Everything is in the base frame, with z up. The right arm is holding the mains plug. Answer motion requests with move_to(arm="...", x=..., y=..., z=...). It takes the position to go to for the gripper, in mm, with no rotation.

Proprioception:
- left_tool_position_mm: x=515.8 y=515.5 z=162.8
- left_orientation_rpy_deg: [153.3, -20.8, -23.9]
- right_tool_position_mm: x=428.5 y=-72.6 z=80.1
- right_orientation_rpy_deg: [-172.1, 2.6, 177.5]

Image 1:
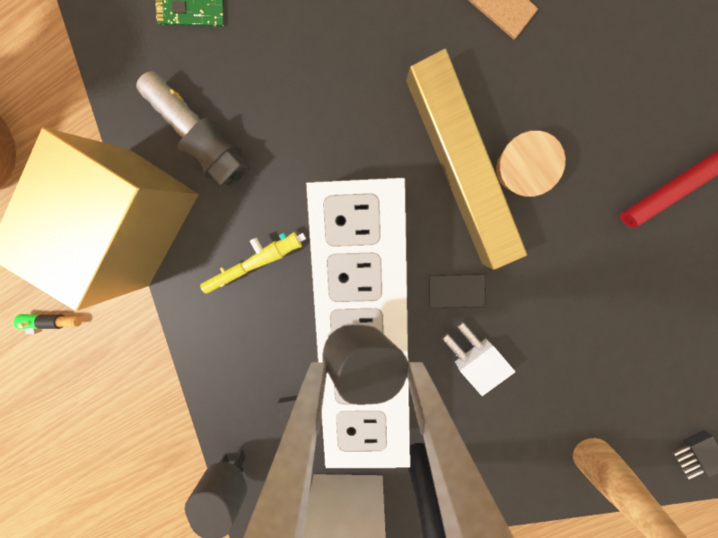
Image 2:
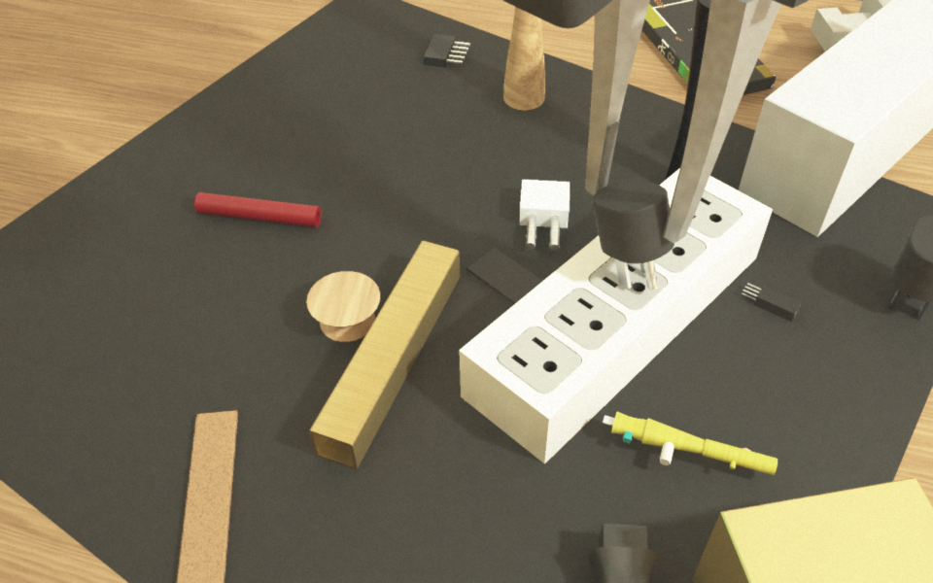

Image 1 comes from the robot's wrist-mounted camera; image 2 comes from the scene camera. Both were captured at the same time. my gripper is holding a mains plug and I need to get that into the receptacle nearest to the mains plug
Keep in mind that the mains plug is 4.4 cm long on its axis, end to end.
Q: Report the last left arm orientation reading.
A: [153.3, -20.8, -23.9]
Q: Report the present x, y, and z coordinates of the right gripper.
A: x=428.5 y=-72.6 z=80.1
